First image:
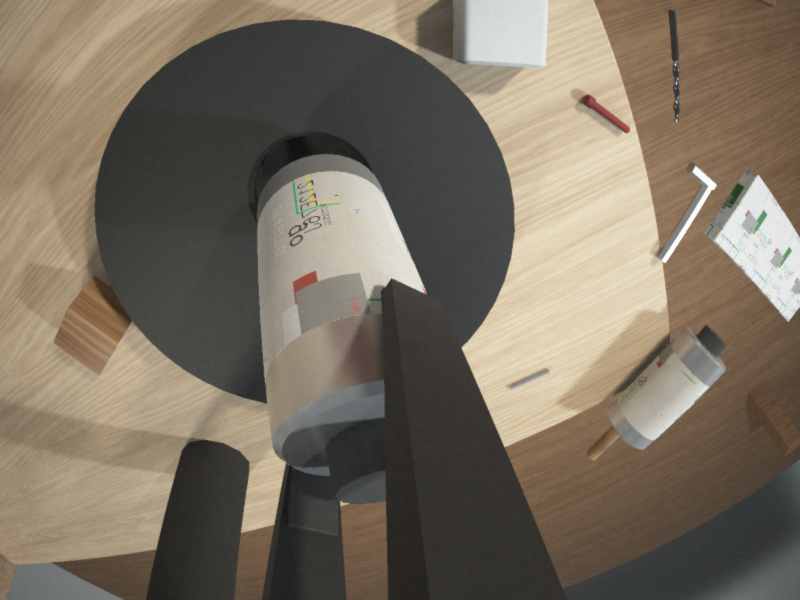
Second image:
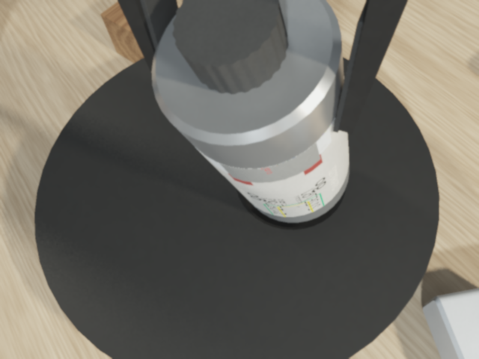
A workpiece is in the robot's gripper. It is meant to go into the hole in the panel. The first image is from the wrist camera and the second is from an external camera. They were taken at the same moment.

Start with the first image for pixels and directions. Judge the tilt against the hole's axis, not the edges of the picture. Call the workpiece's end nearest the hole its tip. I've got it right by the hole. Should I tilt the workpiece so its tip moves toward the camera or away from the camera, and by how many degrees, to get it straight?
Tip away from the camera, 10°
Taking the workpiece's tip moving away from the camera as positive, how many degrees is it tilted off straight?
-10°
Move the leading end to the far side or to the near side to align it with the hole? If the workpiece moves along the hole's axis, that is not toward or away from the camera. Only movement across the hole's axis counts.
Far side
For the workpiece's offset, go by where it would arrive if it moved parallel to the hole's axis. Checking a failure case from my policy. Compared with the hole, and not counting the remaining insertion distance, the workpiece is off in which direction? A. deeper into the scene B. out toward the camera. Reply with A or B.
B
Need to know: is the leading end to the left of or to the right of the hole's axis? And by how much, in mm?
5 mm right
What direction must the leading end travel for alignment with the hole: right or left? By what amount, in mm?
5 mm left
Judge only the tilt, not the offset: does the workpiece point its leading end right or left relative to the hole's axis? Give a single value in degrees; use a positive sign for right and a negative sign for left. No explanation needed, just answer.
-13
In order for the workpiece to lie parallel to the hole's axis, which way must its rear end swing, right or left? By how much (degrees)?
13° left
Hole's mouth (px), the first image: (311, 195)
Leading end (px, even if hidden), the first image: (320, 208)
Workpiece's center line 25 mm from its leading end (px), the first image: (329, 249)
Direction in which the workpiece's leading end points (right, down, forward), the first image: [-0.26, -0.72, 0.64]
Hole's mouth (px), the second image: (290, 178)
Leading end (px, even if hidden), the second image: (294, 171)
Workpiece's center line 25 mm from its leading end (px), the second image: (285, 152)
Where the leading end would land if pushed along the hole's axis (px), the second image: (292, 187)
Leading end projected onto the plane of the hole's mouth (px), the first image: (323, 194)
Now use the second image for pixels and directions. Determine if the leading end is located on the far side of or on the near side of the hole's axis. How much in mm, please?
5 mm to the near side
